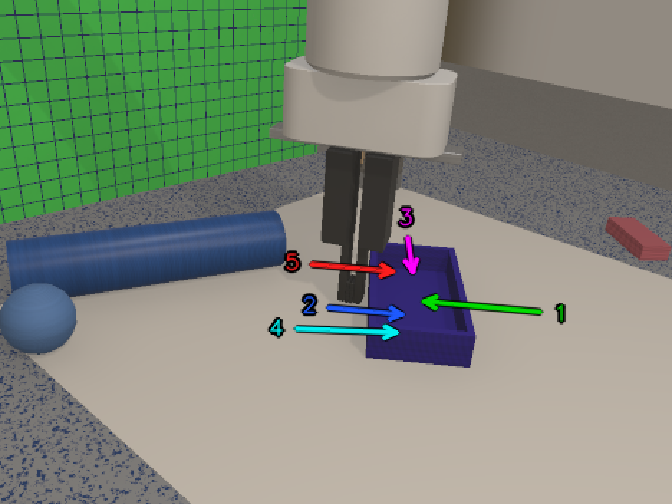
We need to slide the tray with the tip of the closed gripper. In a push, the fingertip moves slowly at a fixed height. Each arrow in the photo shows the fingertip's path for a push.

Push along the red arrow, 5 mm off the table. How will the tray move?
It slides, and turns clockwise by about 20° (seen from above).
